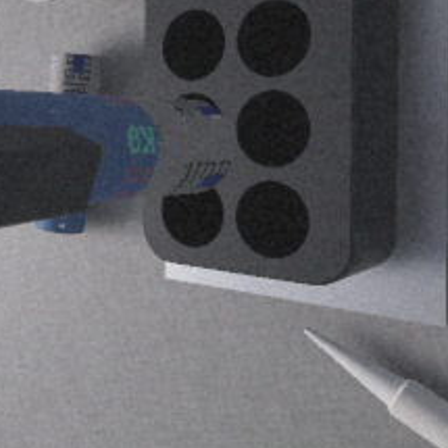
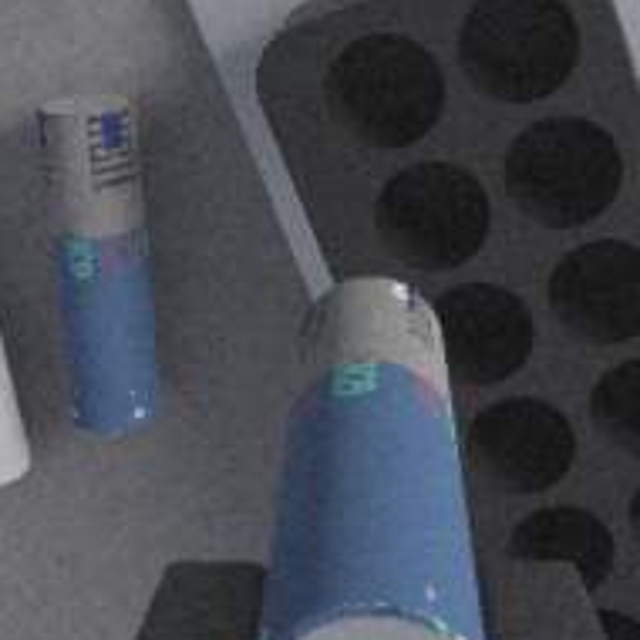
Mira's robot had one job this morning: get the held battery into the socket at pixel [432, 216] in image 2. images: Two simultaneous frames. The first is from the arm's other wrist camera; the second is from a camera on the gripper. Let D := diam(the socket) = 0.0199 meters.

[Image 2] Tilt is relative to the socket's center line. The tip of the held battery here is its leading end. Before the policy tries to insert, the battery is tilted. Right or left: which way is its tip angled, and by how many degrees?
Left, 2 degrees

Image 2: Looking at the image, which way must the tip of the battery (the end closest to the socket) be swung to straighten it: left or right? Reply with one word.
right

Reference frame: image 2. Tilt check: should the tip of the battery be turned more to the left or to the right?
right

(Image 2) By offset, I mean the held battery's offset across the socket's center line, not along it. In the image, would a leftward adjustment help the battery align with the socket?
No
